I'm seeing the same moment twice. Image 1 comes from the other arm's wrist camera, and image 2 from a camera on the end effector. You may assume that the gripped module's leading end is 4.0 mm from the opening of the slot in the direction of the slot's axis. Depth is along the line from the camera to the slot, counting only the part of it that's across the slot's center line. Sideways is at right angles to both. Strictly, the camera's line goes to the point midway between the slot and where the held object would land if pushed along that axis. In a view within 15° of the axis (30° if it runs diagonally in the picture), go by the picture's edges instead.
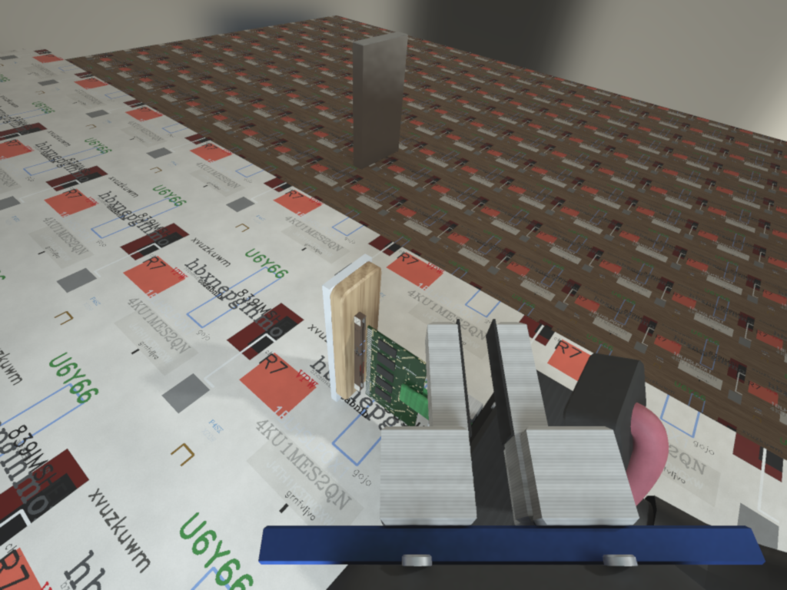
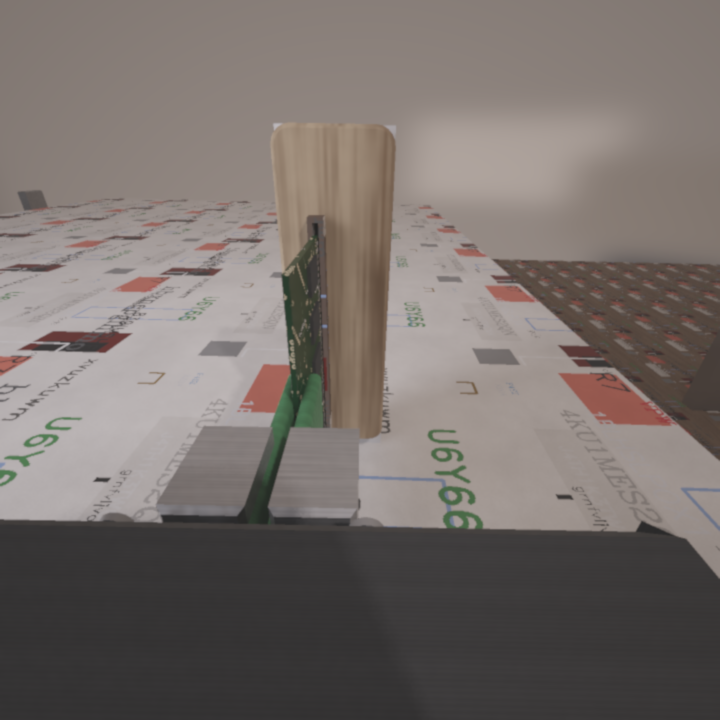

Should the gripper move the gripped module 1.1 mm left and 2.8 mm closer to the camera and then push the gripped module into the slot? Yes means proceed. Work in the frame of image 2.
Yes. It's already straight, so go ahead.
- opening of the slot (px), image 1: (362, 357)
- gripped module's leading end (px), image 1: (366, 362)
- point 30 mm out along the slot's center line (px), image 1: (396, 381)
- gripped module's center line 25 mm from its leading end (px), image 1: (394, 382)
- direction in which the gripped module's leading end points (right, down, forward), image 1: [-0.79, -0.47, 0.39]
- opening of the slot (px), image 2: (320, 341)
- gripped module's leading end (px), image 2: (320, 353)
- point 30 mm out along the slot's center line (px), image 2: (309, 384)
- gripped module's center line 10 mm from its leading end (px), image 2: (316, 366)
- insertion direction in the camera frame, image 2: [0.01, -0.49, 0.87]
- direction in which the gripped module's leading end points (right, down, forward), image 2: [0.02, -0.48, 0.88]
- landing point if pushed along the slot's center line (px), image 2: (321, 348)
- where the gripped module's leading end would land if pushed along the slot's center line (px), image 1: (362, 359)

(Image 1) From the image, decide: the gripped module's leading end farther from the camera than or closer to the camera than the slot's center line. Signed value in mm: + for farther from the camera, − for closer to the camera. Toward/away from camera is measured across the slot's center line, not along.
2.8

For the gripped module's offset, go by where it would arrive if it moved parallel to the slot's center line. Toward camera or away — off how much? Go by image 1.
2.8 mm away from the camera.
